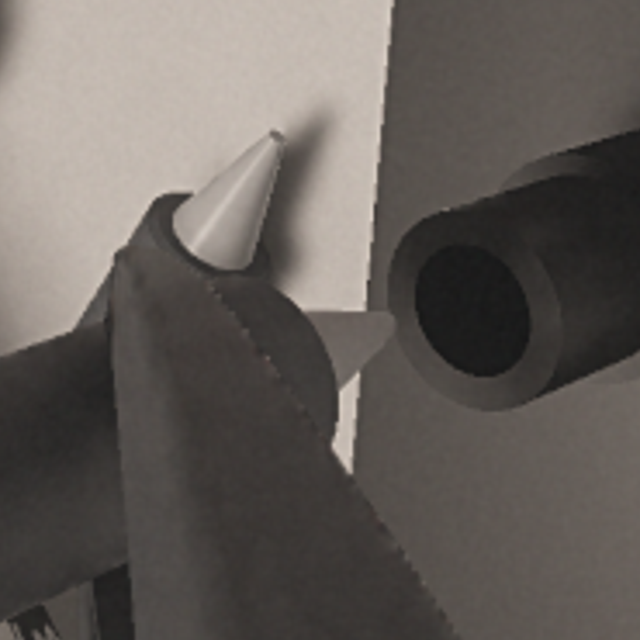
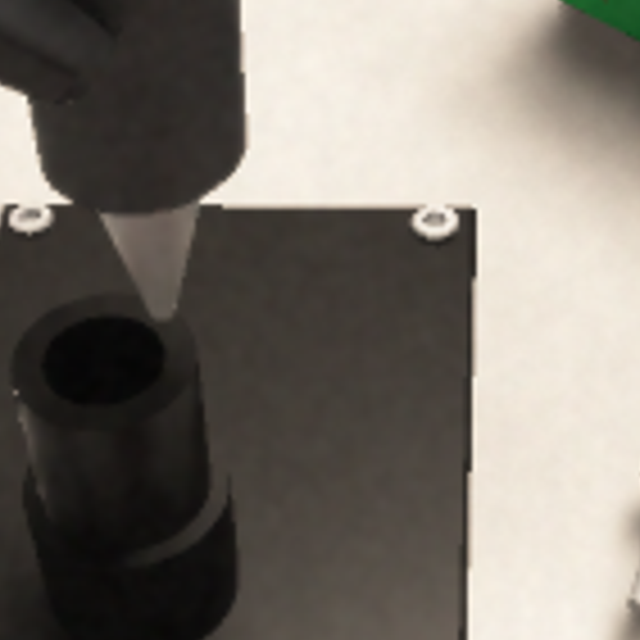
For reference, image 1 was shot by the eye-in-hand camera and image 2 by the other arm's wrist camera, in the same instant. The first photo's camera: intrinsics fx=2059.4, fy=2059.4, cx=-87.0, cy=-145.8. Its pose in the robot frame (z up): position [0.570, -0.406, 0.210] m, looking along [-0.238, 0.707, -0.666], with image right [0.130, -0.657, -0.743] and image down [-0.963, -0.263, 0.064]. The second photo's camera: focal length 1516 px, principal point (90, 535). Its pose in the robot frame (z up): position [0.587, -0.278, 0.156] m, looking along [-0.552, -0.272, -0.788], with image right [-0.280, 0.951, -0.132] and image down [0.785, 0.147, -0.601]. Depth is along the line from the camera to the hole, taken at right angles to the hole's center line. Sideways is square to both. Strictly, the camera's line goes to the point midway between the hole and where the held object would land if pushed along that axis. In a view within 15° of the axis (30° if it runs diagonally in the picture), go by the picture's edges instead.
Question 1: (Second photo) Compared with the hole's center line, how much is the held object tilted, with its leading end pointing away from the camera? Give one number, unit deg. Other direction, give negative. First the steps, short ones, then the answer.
If it were straight, the held object would be seen about 46° from end-on
It's seen about 48° from end-on
Its back end leans 48 - 46 = 2° away from the camera, so its leading end points towards the camera
Answer: -2

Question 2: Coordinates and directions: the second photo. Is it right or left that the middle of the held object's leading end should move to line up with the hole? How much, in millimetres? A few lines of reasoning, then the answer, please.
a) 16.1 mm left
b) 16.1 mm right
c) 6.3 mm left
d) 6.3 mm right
Leading end at (162, 312), hole at (103, 359)
Gap along the axis ≈ 4.3 mm
Pushed straight in, it lands at (166, 344)
Its miss has a component of 65.2 px right
Scale that way ≈ 10.43 px/mm
Offset = 65.2 / 10.43 = 6.3 mm
Answer: c

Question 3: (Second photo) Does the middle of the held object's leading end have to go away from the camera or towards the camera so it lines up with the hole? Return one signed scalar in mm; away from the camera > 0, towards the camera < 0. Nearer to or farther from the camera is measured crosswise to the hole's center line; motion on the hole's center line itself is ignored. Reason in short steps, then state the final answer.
The second photo: leading end at (162, 312), hole at (103, 359)
The first photo: leading end at (386, 323), hole at (471, 310)
Let g be the gap along the axis, d the offset away from the second photo's camera, and s the offset to the right in the second photo
s ≈ 6.3 mm
In the second photo it looks 3.3 mm out along the axis: 0.7 g + 0.71 d - 0.02 s = 3.3
In the first photo it looks -1.5 mm across the axis (down is positive): 0.94 d - 0.34 s = -1.5
Solving: g = 4.2 mm, d = 0.7 mm
Answer: -0.7
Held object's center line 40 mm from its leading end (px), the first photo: (81, 450)
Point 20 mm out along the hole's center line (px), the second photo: (73, 197)
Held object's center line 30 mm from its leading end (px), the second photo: (128, 29)
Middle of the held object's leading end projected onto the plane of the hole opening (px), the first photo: (413, 313)
